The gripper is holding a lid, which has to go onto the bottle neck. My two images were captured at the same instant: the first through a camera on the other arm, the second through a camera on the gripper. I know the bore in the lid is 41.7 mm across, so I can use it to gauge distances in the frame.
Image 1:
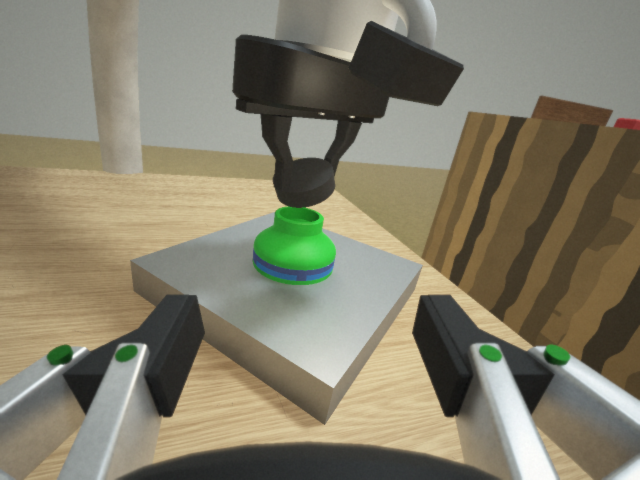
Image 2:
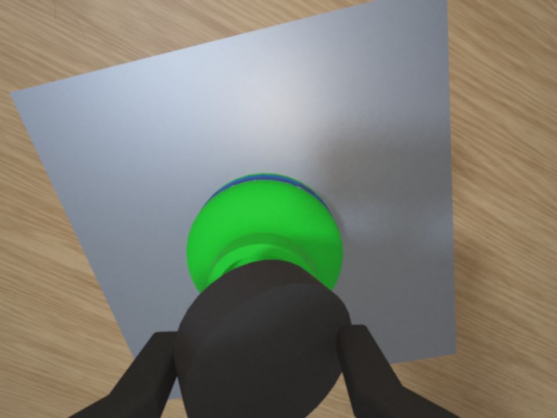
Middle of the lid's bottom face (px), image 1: [305, 189]
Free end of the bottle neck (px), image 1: [299, 214]
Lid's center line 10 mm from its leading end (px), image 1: [303, 178]
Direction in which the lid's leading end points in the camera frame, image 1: [0.18, 0.71, 0.69]
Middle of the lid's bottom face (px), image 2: [256, 333]
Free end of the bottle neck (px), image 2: [262, 296]
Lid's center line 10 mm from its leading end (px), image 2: [271, 356]
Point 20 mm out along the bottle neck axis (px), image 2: [259, 335]
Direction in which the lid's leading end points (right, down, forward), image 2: [-0.44, -0.27, 0.86]
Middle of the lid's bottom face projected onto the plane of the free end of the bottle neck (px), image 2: [259, 290]
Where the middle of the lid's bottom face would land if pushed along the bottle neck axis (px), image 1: [302, 215]
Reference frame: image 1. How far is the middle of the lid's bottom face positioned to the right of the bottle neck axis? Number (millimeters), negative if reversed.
2
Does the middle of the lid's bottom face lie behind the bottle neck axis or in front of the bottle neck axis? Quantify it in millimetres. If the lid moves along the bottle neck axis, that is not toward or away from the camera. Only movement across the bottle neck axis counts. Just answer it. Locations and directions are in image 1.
In front, 1 mm
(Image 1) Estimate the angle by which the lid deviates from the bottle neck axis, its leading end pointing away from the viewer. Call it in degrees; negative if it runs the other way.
21
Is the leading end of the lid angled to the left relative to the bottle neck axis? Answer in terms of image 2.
Yes
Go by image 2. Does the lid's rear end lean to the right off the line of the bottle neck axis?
Yes
